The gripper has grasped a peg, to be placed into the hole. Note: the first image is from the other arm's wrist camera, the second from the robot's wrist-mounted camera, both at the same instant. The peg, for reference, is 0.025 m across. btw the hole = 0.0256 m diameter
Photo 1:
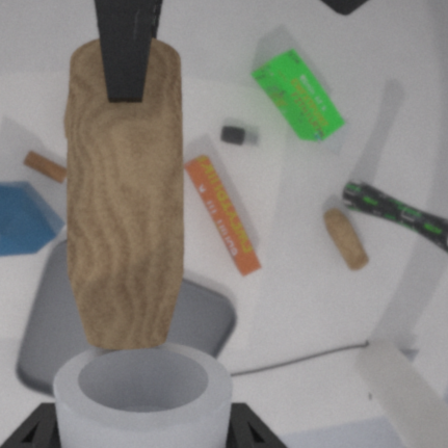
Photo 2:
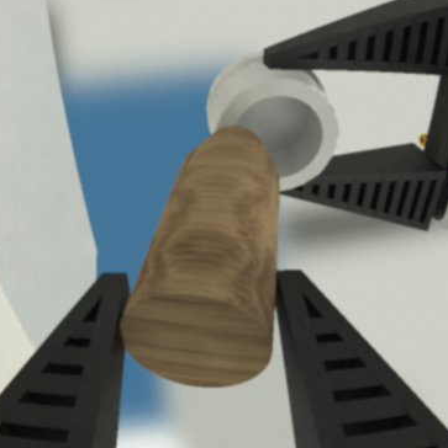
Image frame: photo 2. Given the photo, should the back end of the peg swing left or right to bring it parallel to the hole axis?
Right

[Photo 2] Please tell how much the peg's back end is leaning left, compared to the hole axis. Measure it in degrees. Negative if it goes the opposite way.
10
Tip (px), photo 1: [126, 339]
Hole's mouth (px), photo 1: [143, 375]
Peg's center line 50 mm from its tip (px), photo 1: [125, 116]
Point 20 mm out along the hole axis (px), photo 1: [143, 275]
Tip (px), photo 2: [234, 155]
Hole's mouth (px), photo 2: [278, 138]
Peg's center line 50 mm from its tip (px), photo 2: [207, 285]
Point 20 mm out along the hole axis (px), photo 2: [291, 176]
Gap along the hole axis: 0.24 cm
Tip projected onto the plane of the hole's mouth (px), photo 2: [234, 151]
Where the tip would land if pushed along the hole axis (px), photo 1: [126, 349]

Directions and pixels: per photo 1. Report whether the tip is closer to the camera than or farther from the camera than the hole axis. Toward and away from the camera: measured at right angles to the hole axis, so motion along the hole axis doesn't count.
Farther

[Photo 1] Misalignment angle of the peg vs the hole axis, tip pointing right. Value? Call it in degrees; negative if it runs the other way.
0
